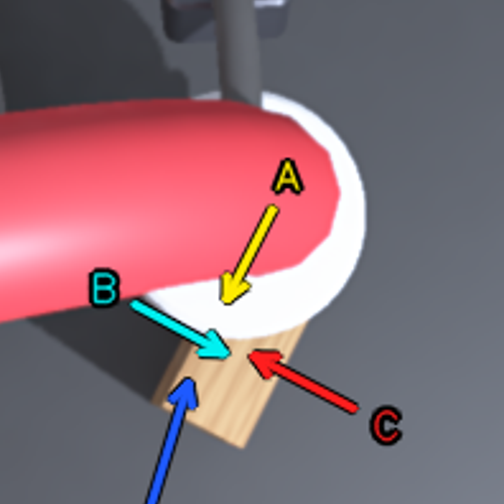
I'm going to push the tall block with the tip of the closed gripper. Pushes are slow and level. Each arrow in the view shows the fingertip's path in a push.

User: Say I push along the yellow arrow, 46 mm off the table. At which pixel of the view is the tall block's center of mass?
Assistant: (226, 361)

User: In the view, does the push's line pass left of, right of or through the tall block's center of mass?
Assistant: Left of it

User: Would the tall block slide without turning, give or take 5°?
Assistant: No
